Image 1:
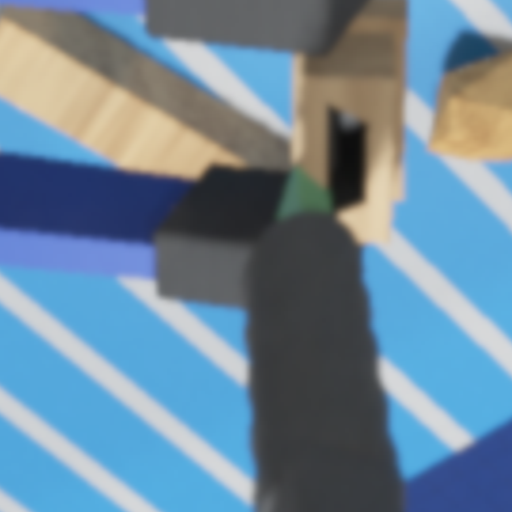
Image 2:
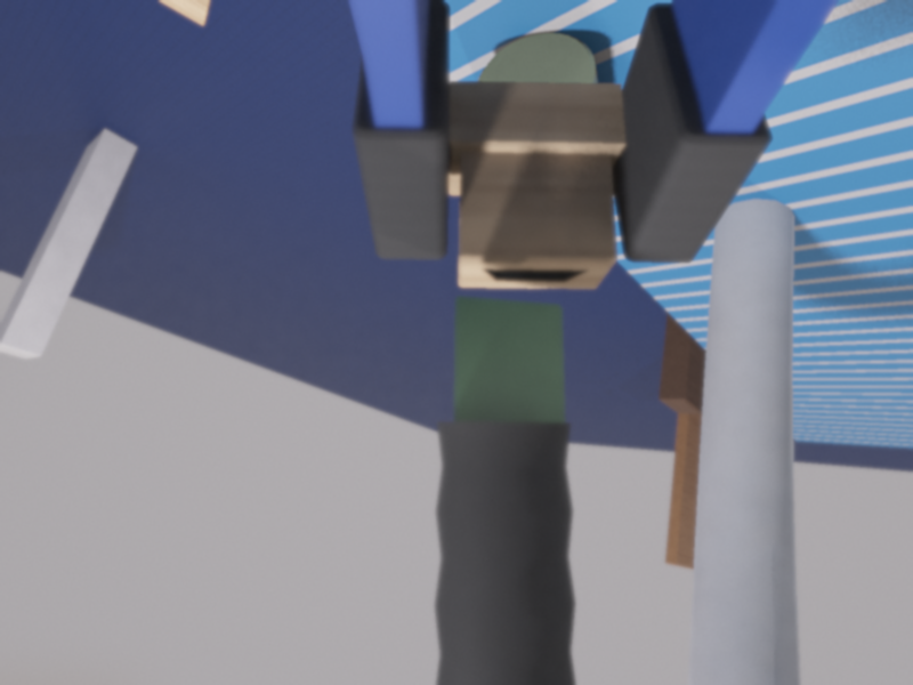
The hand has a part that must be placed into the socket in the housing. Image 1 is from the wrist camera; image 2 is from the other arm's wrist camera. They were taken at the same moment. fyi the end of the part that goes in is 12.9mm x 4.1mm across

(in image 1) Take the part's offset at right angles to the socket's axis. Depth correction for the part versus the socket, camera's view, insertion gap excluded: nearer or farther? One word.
nearer
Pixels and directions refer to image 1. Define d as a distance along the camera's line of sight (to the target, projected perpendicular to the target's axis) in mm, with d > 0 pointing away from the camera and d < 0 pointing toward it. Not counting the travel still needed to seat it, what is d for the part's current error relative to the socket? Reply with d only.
4.6
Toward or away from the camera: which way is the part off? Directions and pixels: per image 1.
Away from the camera
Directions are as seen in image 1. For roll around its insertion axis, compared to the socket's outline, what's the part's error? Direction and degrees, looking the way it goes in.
Clockwise 16°
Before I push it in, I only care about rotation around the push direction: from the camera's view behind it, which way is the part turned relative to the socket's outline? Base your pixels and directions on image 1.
Clockwise
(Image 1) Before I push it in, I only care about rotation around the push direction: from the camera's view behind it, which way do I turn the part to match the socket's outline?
Counterclockwise
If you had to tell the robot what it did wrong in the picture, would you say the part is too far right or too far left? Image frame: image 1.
I'd say it's too far left.
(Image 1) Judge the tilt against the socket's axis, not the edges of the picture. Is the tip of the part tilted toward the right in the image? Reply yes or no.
no
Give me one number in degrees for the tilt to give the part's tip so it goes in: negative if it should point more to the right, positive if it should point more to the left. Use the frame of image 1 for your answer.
-5°
